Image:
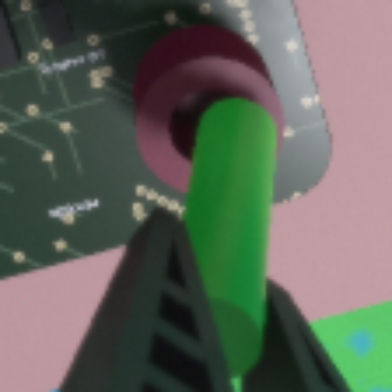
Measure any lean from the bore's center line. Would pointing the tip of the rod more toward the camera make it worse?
Yes
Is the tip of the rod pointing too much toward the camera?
Yes
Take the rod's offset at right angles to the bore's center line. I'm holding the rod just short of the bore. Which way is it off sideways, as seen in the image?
Right.
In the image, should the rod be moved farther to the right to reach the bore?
No
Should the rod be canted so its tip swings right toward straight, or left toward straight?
Left
